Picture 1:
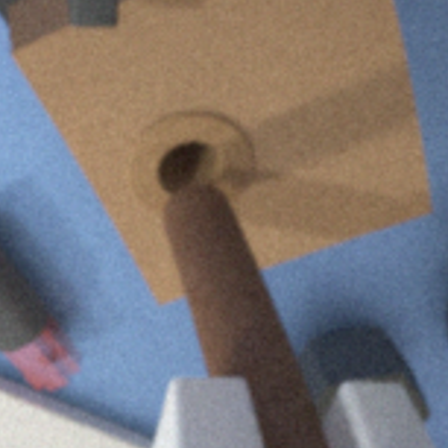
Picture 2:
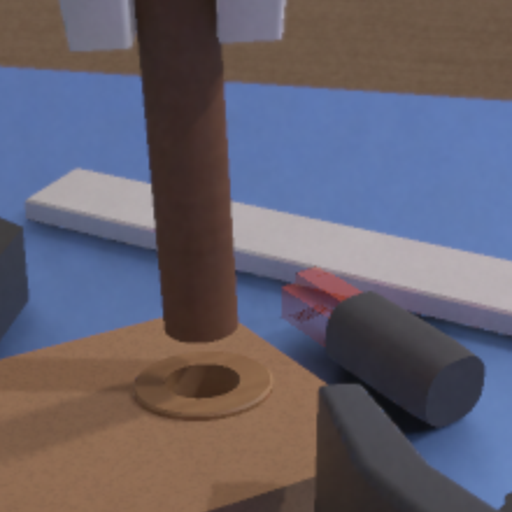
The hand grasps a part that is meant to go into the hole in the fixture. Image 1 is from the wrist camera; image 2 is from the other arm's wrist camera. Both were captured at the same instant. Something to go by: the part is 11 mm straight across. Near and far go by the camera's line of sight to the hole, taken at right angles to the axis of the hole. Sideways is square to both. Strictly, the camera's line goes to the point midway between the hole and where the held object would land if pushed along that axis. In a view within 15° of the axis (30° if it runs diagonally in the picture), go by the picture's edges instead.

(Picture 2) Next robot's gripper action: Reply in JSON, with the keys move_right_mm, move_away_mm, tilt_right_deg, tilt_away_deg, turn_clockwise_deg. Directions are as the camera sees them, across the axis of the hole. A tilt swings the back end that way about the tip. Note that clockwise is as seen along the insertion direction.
{"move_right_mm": -0.3, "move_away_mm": -3.1, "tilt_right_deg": 1, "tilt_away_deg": 3, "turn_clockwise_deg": 0}
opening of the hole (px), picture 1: [191, 171]
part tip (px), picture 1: [196, 214]
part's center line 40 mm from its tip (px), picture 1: [265, 407]
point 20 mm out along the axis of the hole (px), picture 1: [218, 249]
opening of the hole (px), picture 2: [202, 380]
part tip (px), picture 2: [201, 325]
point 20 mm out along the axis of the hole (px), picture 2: [194, 254]
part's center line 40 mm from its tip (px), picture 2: [180, 57]
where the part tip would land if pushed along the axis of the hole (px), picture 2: [203, 371]
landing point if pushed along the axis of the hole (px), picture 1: [187, 187]
